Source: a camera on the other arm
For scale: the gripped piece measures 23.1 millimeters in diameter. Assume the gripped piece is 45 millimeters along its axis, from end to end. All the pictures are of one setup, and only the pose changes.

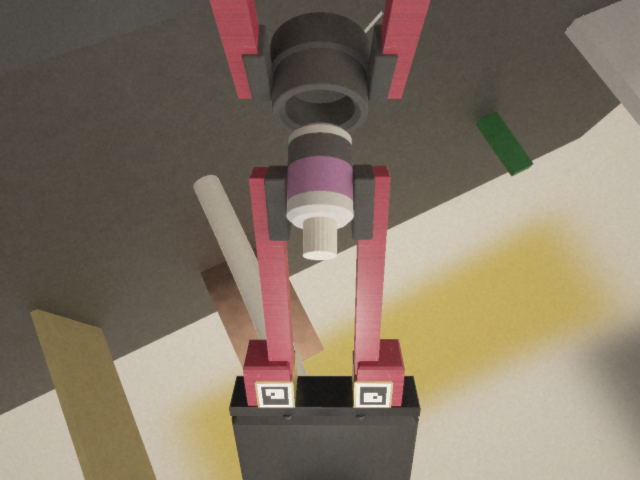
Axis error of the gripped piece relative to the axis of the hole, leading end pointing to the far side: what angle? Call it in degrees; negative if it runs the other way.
0
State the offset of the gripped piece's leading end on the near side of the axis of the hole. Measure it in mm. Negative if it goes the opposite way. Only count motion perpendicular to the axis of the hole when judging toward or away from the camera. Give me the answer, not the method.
0
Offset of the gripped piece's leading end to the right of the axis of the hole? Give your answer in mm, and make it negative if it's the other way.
0
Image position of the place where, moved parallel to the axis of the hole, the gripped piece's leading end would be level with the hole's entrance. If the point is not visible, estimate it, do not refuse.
(319, 114)
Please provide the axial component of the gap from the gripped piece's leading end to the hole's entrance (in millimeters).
9

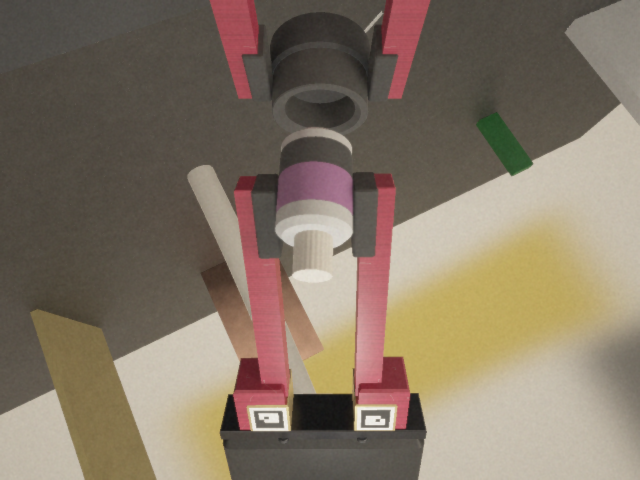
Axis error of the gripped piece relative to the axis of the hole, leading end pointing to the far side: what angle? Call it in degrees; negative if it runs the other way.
7
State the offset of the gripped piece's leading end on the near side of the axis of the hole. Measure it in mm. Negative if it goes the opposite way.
14
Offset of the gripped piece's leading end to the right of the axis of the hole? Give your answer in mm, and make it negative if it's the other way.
-1
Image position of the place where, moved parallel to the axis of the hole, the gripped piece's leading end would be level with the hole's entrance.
(316, 90)
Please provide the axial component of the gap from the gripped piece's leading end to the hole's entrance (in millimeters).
21

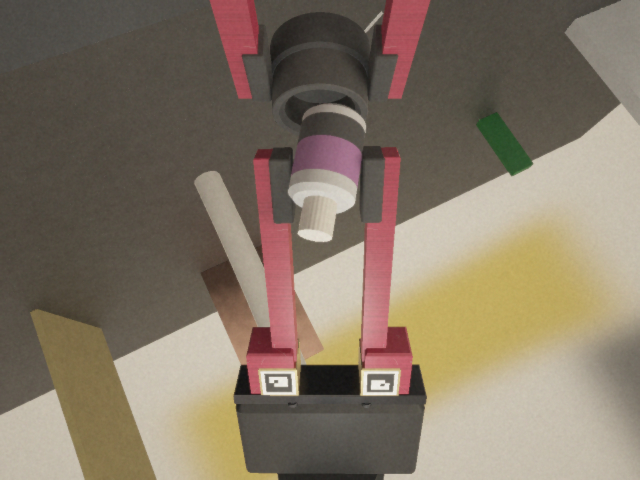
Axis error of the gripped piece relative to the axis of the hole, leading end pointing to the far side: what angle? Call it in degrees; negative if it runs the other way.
2
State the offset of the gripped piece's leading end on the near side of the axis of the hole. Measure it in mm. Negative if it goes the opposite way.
3
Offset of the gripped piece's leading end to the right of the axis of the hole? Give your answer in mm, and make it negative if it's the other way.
5
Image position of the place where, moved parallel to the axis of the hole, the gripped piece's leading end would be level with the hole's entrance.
(334, 109)
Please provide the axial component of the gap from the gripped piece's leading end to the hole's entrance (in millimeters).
4

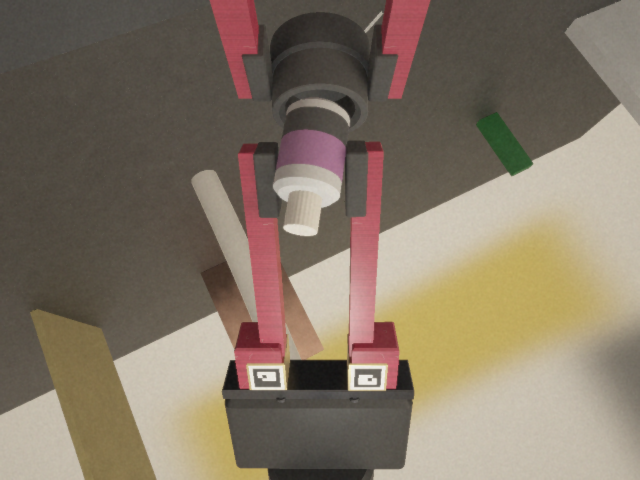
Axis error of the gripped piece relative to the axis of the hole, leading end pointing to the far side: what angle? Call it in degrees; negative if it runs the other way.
0
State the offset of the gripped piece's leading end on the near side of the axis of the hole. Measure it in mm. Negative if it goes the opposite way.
4
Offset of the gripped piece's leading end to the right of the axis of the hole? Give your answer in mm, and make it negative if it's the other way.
0
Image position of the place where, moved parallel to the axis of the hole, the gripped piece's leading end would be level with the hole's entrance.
(318, 109)
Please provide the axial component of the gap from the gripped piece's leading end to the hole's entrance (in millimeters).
2

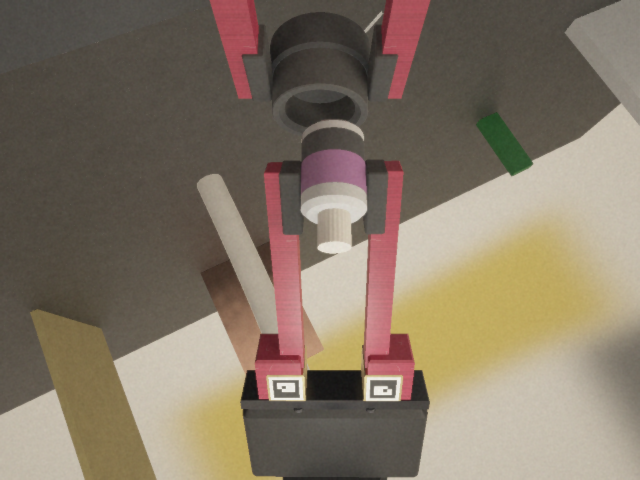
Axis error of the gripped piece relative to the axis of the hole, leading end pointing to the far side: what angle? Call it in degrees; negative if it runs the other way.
4
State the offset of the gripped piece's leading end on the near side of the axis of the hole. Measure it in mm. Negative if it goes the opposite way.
-3
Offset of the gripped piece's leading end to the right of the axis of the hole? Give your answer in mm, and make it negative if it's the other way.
5
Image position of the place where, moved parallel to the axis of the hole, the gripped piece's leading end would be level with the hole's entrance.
(332, 118)
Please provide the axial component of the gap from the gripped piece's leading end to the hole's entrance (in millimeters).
7

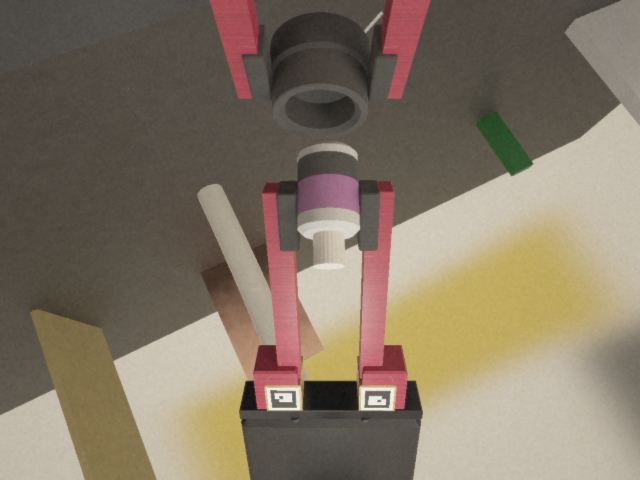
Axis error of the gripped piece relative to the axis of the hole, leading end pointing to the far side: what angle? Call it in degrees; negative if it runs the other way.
-3
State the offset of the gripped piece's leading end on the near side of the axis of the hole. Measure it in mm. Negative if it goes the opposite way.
-10
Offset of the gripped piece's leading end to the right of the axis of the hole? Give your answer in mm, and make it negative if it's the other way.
3
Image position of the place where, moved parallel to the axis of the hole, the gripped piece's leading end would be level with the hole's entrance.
(327, 129)
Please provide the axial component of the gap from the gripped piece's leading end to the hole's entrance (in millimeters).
10

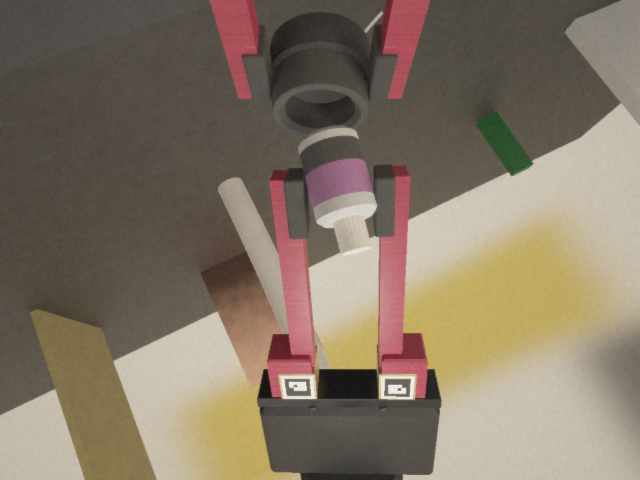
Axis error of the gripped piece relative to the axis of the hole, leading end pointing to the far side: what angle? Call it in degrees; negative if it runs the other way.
-7
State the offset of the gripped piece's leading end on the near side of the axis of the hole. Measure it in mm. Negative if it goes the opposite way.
-6
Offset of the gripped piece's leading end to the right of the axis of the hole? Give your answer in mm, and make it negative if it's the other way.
2
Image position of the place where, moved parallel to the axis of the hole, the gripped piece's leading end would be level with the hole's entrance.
(326, 123)
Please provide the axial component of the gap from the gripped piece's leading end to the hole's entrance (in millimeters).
6

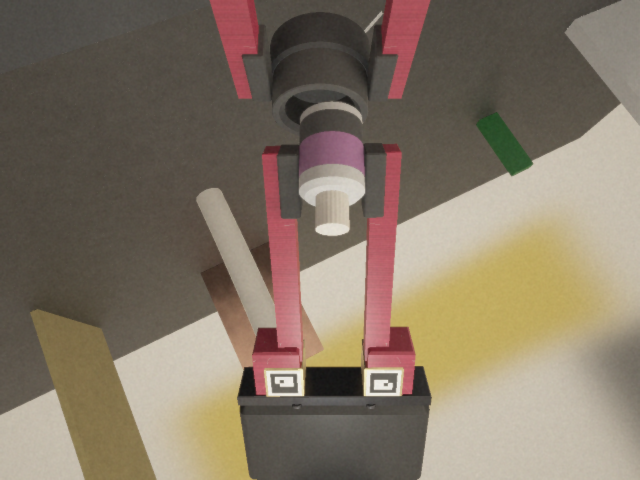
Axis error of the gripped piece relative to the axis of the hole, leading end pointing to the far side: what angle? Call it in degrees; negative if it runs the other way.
3
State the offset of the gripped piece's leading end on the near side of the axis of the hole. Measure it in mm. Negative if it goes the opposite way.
-1
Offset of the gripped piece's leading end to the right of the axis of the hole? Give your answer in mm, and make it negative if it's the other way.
4
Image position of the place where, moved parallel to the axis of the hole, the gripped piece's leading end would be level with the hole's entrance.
(330, 115)
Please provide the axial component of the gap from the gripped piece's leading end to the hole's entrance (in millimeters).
1
